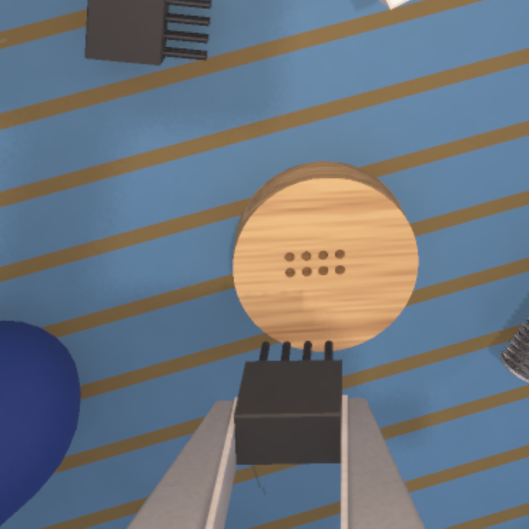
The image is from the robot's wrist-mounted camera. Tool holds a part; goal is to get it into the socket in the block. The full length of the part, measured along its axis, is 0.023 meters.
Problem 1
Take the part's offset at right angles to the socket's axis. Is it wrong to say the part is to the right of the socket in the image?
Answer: Yes

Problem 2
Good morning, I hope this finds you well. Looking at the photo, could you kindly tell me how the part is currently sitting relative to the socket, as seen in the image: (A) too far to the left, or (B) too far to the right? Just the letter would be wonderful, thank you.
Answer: A

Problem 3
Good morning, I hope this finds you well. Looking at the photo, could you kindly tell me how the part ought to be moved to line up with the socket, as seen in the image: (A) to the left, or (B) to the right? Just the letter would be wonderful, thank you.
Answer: B

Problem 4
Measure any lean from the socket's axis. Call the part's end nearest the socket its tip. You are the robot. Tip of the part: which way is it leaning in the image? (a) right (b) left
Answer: a
